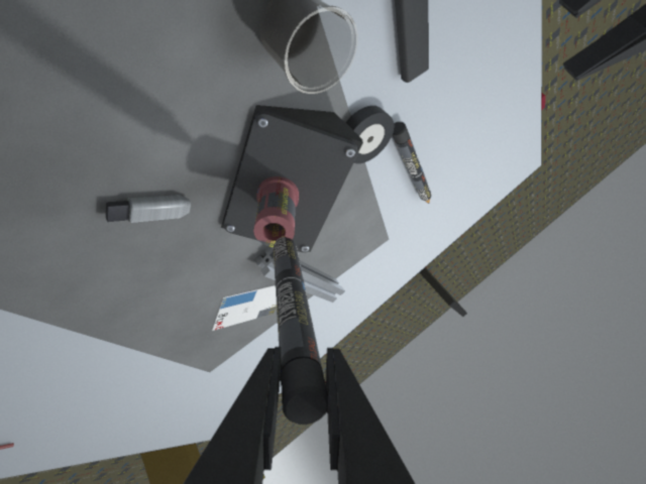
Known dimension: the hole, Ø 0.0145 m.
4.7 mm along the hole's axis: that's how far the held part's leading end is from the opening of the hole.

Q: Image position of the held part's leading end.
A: (283, 236)

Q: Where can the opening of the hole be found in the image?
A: (274, 232)

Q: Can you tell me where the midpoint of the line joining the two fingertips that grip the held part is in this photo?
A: (303, 361)

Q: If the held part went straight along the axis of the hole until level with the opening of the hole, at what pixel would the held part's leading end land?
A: (283, 231)

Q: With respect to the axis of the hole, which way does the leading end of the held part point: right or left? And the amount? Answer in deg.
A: left, 3°

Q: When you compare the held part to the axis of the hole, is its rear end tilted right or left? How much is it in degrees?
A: right, 3°

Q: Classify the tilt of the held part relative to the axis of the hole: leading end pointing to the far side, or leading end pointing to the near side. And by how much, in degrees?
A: far side, 21°

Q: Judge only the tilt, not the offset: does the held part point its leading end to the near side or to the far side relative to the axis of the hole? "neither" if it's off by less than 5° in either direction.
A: far side

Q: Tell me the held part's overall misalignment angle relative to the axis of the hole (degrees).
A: 21°
